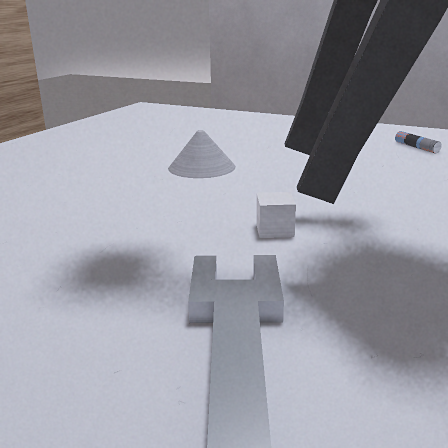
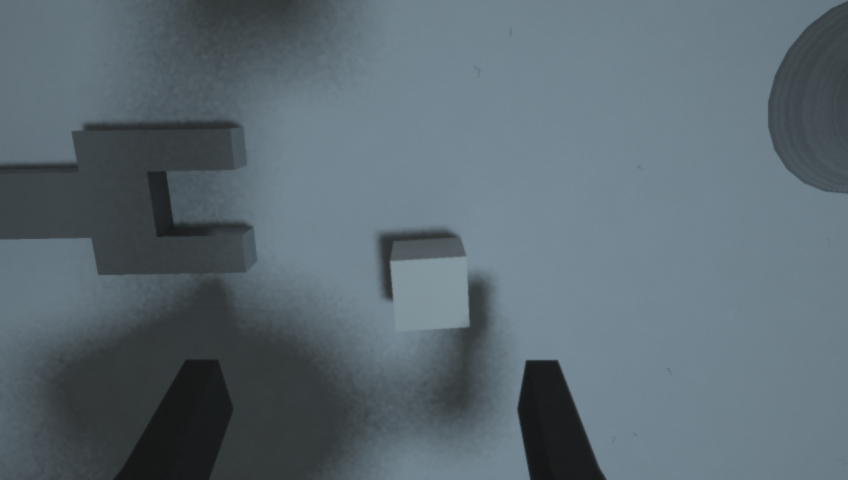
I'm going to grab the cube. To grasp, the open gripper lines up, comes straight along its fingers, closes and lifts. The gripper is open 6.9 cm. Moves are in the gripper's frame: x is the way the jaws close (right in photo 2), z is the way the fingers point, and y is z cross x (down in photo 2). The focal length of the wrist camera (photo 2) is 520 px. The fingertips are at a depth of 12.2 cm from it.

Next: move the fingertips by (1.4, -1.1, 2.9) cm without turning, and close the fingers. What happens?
It's held firmly, and lifts cleanly.
